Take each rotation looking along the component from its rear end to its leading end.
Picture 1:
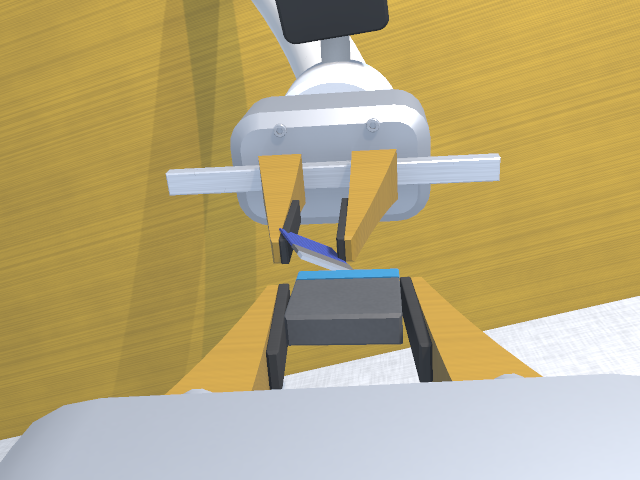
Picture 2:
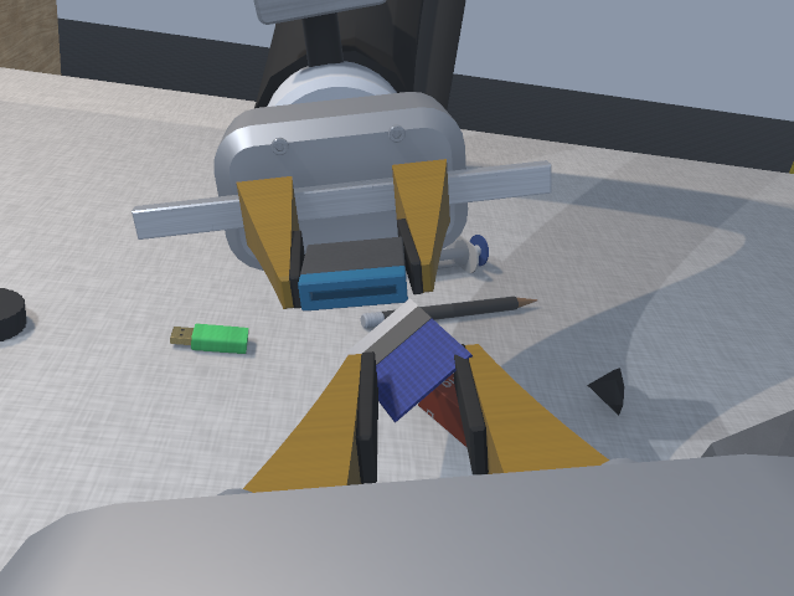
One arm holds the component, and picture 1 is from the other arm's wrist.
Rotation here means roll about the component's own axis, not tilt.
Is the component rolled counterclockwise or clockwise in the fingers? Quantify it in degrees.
Counterclockwise, 29°
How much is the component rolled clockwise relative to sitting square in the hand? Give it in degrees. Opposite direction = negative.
-29
